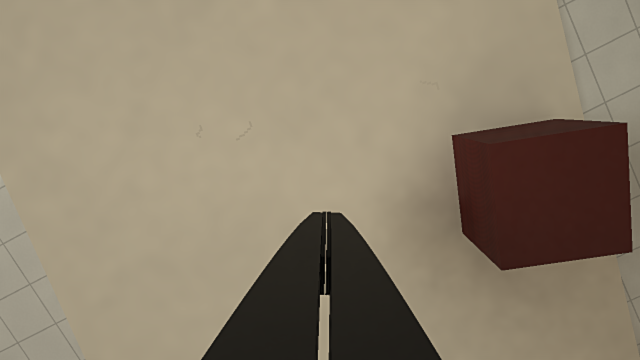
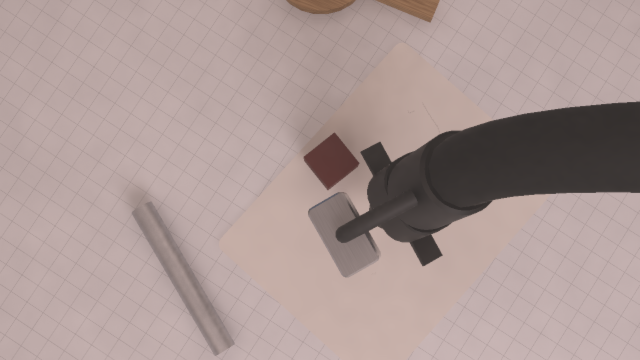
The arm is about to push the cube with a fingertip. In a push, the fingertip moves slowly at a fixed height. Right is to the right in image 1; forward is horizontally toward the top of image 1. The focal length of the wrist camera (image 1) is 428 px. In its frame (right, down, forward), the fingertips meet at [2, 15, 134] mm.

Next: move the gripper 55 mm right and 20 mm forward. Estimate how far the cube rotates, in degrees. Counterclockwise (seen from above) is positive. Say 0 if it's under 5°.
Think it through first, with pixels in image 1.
The push goes from [326, 229] to [508, 167].
In image 1, it goes mostly right.
The center of mass is at [531, 186]. Projected to the push's height, it's at [554, 196].
The push's line passes above the center of mass.
Pushing right, above the center of mass, turns it clockwise.
Answer: -10
